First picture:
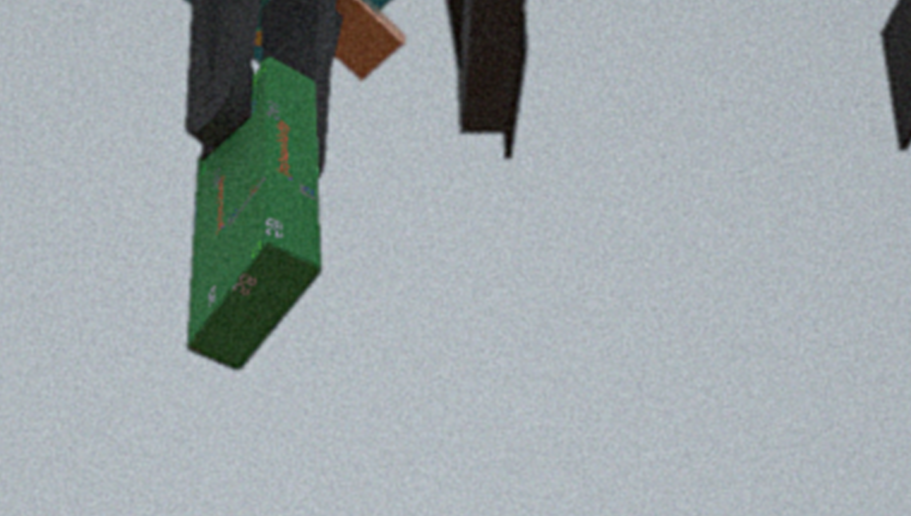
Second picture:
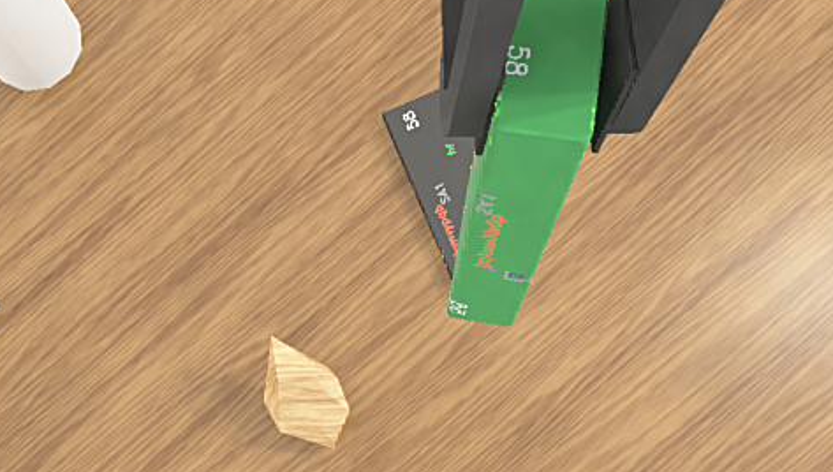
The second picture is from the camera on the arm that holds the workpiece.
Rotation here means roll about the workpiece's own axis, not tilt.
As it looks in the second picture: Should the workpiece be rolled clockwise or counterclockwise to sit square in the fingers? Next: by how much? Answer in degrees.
11.9° counterclockwise
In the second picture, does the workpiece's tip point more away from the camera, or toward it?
away
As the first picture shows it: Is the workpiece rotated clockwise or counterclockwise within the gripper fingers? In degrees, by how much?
11.9° counterclockwise
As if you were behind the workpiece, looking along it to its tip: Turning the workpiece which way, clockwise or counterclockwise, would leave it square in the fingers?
counterclockwise
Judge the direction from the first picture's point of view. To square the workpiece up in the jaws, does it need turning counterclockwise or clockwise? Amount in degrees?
11.9° clockwise
